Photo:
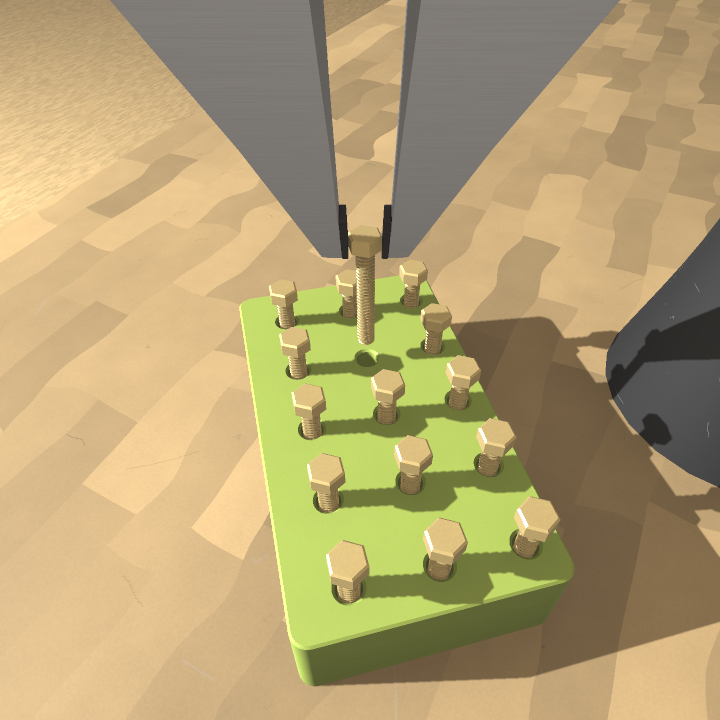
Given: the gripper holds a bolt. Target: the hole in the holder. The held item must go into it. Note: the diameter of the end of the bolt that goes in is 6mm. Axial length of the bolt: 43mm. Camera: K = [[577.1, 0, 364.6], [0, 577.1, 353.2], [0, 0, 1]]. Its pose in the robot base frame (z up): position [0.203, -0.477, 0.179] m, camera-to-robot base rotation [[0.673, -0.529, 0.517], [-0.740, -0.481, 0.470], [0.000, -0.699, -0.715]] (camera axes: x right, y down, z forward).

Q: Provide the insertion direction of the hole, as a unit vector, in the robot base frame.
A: [0.00, 0.00, -1.00]
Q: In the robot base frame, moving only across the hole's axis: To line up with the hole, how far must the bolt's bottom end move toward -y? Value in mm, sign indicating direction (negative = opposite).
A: 1
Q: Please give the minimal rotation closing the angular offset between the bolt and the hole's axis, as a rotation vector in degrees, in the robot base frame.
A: [0, 0, 0]
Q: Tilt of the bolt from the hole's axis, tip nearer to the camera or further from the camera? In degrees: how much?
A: 0 degrees
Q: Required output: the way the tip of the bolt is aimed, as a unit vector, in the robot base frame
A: [0.01, -0.01, -1.00]
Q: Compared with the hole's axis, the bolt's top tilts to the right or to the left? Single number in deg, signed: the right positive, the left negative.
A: -1
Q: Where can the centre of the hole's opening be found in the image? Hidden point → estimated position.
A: (366, 357)
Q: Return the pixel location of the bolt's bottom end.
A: (366, 339)
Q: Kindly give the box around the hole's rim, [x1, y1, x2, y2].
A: [356, 350, 377, 365]
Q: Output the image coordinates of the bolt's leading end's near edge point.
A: (366, 345)
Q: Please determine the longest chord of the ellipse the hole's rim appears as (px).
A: 21
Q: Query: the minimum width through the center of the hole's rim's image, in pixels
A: 15
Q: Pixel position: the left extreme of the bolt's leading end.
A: (357, 339)
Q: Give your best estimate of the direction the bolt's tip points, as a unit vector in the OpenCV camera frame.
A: [0.01, 0.70, 0.72]
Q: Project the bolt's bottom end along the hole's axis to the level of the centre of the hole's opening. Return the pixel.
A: (366, 356)
